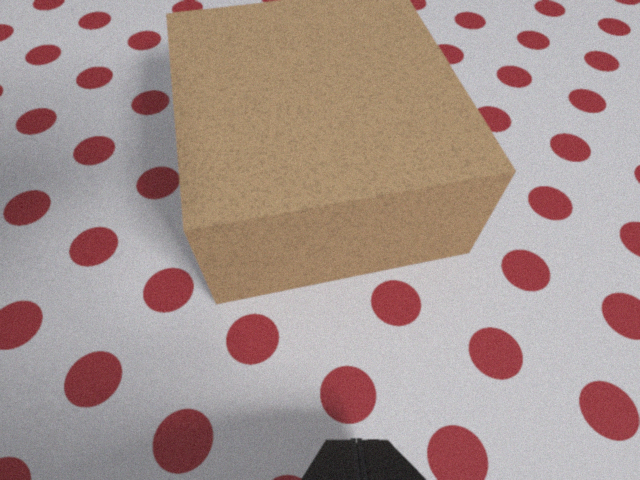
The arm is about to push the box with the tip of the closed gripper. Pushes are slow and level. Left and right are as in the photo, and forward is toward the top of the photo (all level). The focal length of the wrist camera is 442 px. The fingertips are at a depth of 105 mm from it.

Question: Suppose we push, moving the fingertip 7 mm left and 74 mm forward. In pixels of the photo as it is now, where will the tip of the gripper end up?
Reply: (325, 200)

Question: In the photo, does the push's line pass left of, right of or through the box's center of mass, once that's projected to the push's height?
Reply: Through it

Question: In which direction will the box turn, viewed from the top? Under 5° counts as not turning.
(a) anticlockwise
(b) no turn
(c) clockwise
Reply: b
